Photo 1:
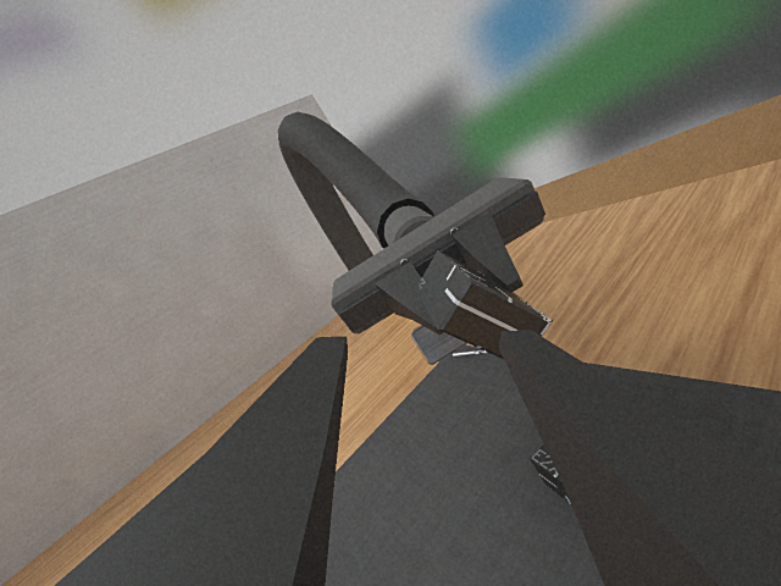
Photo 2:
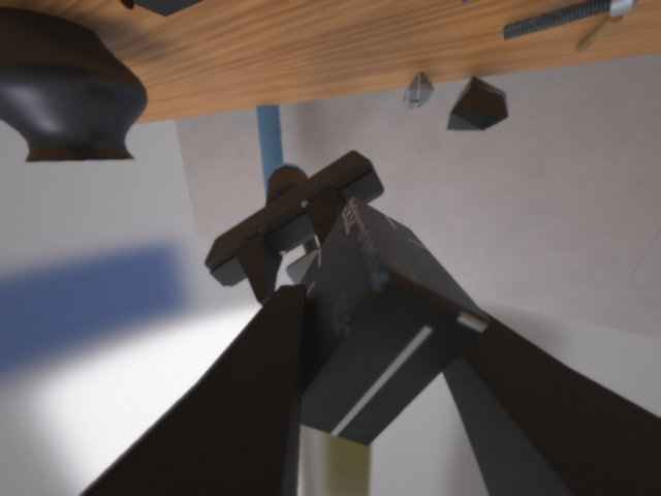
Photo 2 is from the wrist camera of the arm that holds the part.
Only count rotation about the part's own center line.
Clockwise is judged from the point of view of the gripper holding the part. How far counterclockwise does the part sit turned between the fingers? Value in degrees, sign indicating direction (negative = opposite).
-31
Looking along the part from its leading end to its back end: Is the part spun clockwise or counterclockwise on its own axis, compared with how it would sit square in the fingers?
counterclockwise
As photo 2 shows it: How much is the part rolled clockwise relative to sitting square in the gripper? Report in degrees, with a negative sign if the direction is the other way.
31
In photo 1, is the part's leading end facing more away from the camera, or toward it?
toward
